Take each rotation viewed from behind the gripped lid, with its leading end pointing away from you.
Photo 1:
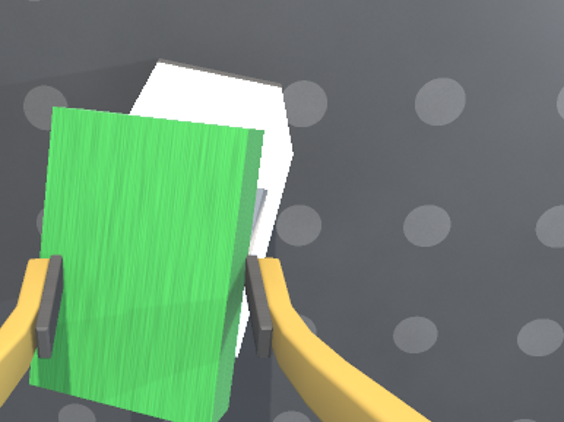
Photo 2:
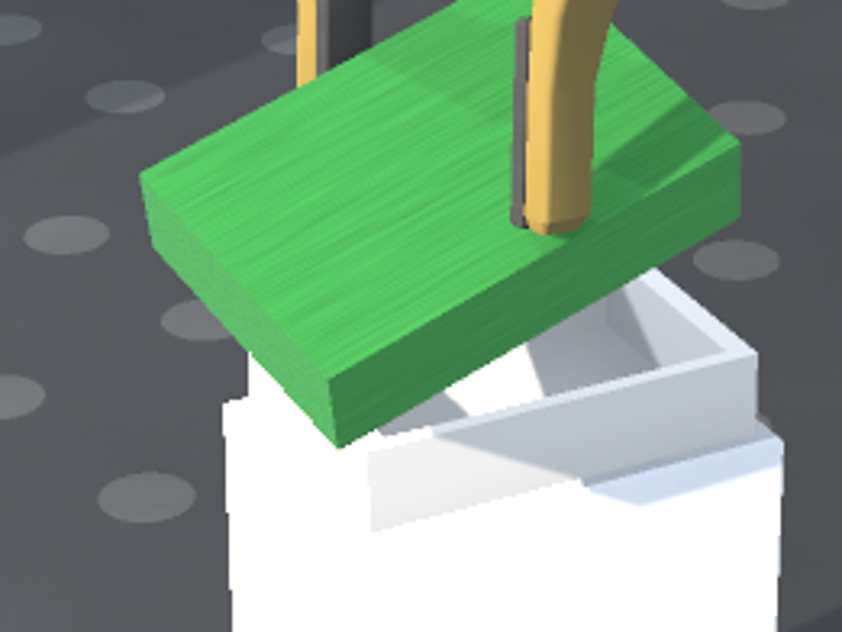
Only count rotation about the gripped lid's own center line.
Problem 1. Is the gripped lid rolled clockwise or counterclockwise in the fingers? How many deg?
Clockwise, 7°
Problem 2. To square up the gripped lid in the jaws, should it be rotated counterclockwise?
Yes
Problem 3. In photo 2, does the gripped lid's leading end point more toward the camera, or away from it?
Away
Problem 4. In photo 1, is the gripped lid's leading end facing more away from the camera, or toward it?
Away
